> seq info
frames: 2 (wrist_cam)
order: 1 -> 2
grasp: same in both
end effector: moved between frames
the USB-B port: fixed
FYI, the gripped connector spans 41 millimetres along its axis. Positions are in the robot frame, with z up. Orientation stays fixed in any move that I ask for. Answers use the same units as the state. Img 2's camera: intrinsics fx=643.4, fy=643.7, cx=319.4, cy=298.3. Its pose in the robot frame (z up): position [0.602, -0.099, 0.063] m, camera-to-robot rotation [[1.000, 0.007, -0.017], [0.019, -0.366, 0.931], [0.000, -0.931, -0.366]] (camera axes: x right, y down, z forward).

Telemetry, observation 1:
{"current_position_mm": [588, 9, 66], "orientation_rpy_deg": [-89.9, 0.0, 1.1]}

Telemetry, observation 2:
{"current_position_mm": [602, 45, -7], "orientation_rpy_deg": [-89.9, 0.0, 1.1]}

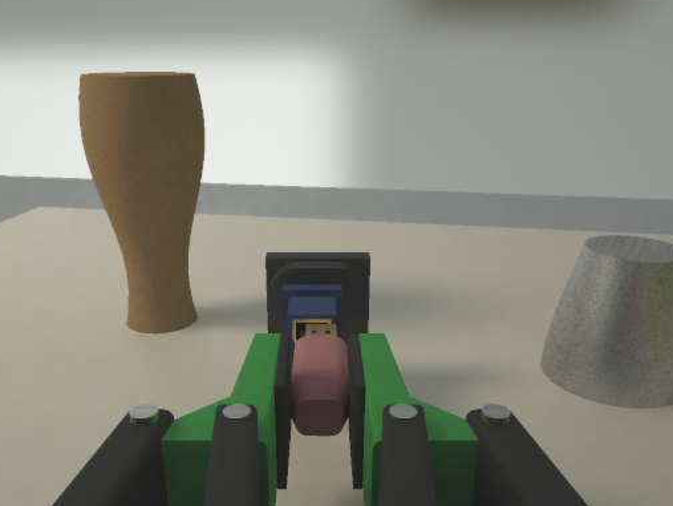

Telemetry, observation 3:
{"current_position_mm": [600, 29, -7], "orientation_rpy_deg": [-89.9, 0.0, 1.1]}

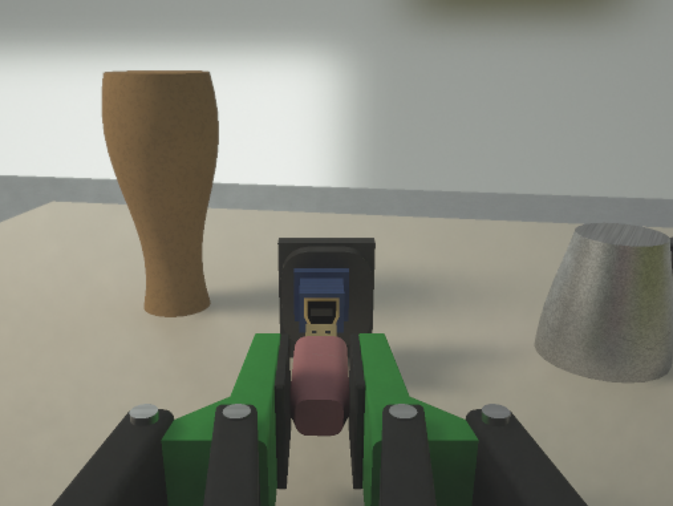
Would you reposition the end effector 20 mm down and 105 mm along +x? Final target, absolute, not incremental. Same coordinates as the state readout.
[705, 29, -27]

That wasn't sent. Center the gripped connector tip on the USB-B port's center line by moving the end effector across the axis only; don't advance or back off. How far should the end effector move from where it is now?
[0, 0, 0]

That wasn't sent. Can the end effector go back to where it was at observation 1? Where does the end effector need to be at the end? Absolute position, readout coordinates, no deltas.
[588, 9, 66]
